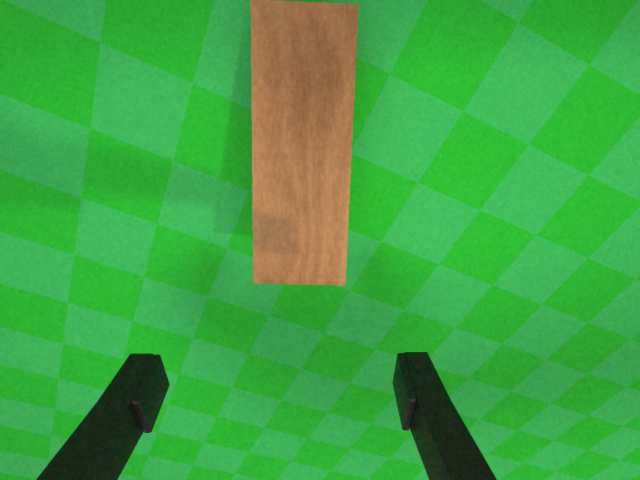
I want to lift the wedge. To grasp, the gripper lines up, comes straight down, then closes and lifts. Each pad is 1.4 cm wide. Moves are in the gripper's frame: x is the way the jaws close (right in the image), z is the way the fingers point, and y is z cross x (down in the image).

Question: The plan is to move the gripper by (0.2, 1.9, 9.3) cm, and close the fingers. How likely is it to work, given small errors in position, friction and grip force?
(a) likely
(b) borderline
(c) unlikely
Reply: b
